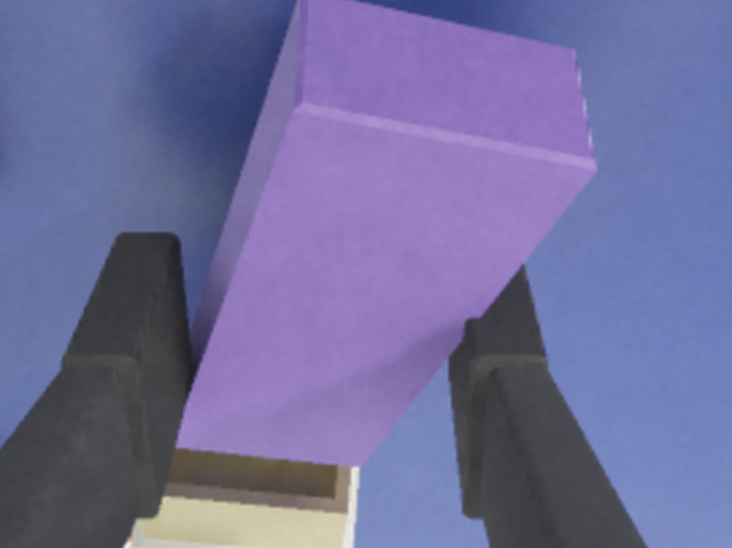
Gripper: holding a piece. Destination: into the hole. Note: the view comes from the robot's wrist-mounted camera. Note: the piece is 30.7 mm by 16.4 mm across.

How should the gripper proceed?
Swing the piece's tail end 12° left, pivoting on its leading end. Turn it 4° clockwise, as seen from its tail end. Shift the piece 3.7 mm left and 0.6 mm away from the camera. Then guide it straight in.
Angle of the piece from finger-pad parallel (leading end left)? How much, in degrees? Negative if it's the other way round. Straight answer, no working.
17
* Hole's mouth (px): (249, 440)
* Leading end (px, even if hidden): (270, 409)
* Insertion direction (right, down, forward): [-0.08, 0.64, 0.77]
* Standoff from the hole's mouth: 13.3 mm
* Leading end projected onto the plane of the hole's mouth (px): (270, 442)
